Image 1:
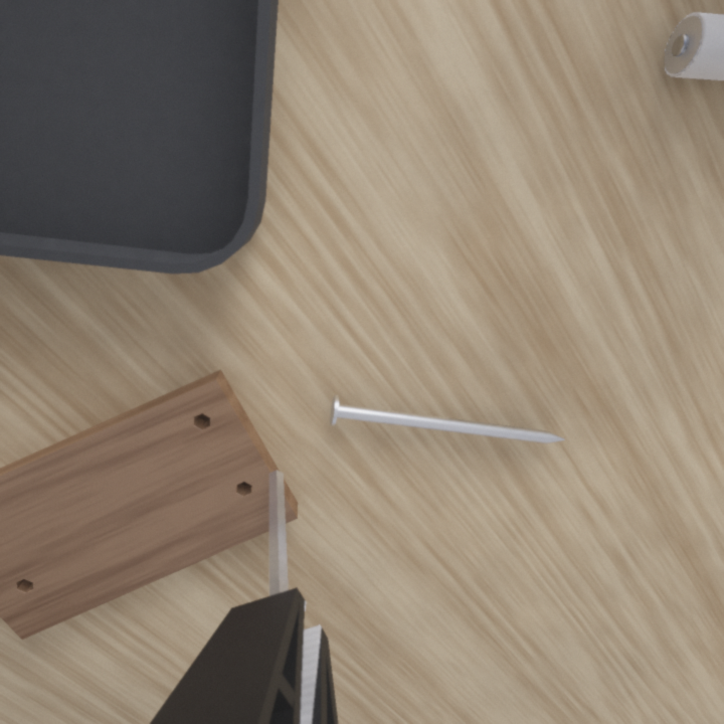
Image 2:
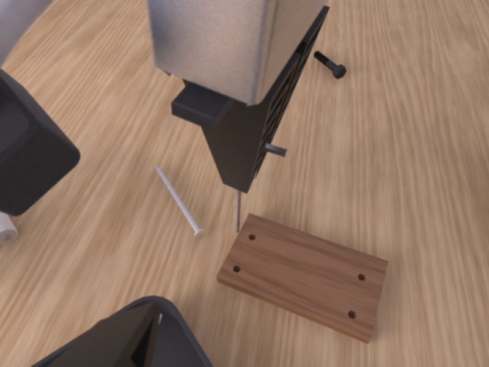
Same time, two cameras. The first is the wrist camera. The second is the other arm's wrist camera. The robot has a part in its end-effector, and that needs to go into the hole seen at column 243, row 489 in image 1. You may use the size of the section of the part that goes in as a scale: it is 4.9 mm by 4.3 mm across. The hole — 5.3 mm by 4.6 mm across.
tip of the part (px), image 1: (276, 475)
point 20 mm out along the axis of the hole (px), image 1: (235, 530)
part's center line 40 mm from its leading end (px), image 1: (278, 587)
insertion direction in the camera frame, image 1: [-0.13, -0.32, 0.94]
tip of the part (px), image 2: (236, 230)
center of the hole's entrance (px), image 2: (252, 237)
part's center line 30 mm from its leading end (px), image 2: (237, 200)
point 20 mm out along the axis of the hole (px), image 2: (251, 221)
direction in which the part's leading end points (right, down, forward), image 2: [-0.04, 0.73, 0.68]
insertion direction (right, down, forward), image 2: [0.03, 0.63, 0.78]
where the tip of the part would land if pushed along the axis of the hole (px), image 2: (236, 232)
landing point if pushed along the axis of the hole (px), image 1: (276, 471)
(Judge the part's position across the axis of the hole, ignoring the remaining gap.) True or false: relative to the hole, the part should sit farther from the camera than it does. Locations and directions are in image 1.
True
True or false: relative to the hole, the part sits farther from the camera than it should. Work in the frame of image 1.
False
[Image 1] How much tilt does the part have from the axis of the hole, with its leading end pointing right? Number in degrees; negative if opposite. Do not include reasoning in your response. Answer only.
-5
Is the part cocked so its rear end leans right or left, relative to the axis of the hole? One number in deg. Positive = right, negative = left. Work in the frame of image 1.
5
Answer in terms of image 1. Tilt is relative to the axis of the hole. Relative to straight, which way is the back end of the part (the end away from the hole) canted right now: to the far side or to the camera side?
Far side
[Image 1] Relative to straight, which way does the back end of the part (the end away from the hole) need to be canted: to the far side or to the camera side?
Camera side
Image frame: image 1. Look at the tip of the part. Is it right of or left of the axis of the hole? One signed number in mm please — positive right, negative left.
9.1
